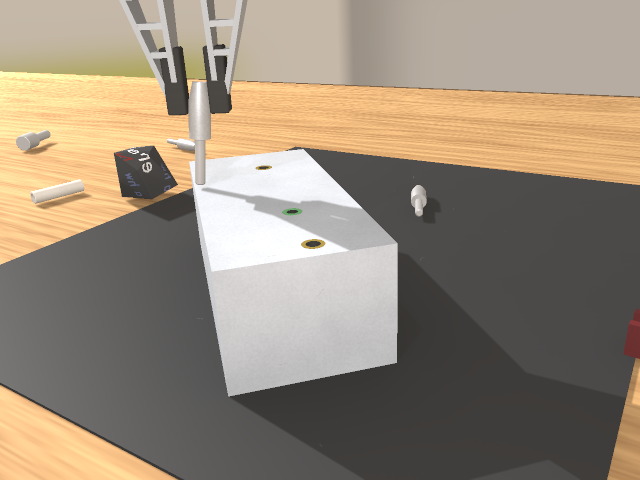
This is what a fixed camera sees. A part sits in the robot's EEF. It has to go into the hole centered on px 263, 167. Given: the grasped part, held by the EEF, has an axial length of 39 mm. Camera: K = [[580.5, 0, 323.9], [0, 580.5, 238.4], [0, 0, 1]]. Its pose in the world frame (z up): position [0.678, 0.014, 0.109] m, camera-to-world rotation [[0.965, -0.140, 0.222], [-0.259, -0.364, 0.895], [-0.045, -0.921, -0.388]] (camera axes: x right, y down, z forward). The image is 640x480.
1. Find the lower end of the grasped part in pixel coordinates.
(200, 184)

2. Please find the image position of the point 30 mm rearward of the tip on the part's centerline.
(199, 105)

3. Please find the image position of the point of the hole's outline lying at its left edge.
(258, 168)

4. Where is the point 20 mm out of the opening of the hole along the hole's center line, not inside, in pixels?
(259, 121)

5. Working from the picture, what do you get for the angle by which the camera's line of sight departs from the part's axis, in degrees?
76°

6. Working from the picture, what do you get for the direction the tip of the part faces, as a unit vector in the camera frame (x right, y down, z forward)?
[-0.06, 0.94, 0.33]

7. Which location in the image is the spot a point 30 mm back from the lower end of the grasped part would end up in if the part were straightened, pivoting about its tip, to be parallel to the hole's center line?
(190, 106)

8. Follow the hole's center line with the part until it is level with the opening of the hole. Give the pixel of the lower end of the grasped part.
(200, 188)

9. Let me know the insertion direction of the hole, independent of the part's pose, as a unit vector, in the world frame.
[0.00, 0.00, -1.00]

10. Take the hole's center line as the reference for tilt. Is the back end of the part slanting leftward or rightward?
It slants rightward.

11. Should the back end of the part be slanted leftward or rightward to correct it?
It should be slanted leftward.

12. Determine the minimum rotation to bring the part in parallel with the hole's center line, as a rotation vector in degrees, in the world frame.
[2, -7, 0]

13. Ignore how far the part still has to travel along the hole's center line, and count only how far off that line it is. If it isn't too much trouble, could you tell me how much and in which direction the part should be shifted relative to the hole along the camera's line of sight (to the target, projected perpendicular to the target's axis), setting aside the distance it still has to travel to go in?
21.2 mm away from the camera

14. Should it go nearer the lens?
No

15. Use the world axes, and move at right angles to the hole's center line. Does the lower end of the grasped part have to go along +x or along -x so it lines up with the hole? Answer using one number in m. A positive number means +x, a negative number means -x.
0.0280
